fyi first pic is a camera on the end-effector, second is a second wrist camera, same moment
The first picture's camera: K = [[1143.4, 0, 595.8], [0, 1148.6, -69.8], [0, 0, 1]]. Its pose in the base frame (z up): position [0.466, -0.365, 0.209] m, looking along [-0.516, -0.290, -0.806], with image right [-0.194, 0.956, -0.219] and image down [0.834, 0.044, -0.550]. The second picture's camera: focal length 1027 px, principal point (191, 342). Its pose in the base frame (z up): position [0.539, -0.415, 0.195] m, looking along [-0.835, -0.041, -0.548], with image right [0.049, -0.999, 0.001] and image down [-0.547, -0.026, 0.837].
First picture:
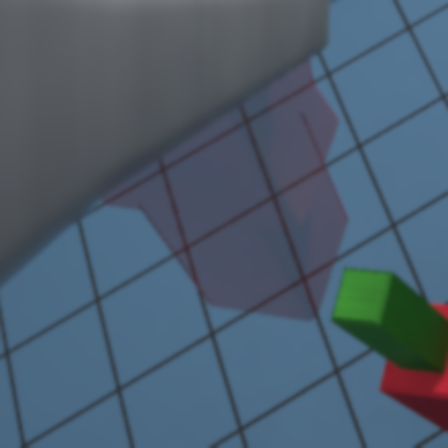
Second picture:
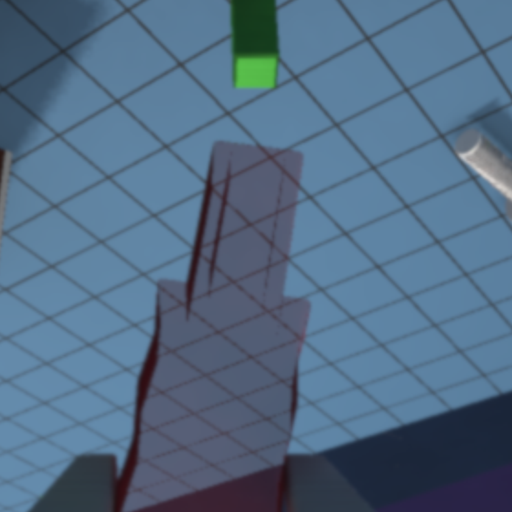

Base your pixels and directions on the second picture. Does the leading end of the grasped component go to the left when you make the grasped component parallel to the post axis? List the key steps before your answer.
Leading end at (256, 171)
30 mm back along its center line: (221, 379)
If it were straight, that would be at (266, 366)
The difference has a component of 46.0 px to the left
At about 8.63 px/mm, that's 46.0 / 8.63 = 5.3 mm
Its back end leans asin(5.3 / 30) = 10° that way, so its leading end points to the right
=> Yes
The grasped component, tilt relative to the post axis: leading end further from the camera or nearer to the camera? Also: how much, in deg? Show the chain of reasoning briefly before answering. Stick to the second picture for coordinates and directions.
If it were straight, the grasped component would be seen about 47° from end-on
It's seen about 55° from end-on
Its back end leans 55 - 47 = 8° further from the camera, so its leading end points nearer to the camera
=> 8° nearer
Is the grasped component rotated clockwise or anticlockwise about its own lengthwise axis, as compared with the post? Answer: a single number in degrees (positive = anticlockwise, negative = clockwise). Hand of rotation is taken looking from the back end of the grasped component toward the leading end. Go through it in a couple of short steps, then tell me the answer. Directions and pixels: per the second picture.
Across its leading end, its midline runs from (213, 165) to (300, 176)
Matched to the post, that would run from (213, 165) to (300, 176)
So it's rolled about 0°
=> 0
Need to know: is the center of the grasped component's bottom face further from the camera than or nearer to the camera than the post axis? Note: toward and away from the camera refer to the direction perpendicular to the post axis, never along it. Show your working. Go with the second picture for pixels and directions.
The second picture: leading end at (256, 171), post at (255, 73)
The first picture: leading end at (280, 260), post at (360, 295)
Let g be the gap along the axis, d the offset away from the second picture's camera, and s the offset to the right in the second picture
s ≈ -0.6 mm
In the second picture it looks 12.3 mm out along the axis: 0.67 g + 0.74 d = 12.3
In the first picture it looks 2.0 mm across the axis (down is positive): -0.85 d + 0.53 s = 2.0
Solving: g = 21.4 mm, d = -2.7 mm
=> Nearer
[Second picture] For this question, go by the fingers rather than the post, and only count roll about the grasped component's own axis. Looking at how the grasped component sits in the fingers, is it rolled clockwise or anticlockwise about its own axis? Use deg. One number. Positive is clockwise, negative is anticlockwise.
-1
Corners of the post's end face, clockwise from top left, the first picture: (345, 270), (387, 273), (375, 320), (333, 316)
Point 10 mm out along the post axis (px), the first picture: (325, 268)
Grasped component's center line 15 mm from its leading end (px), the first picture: (240, 190)
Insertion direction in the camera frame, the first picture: [0.22, 0.55, 0.81]
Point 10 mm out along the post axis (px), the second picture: (258, 123)
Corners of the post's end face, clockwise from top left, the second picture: (237, 58), (276, 58), (273, 87), (236, 87)
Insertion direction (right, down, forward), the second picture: [0.00, -0.84, 0.55]
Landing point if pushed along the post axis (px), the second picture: (251, 58)
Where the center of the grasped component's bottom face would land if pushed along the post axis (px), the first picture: (360, 318)
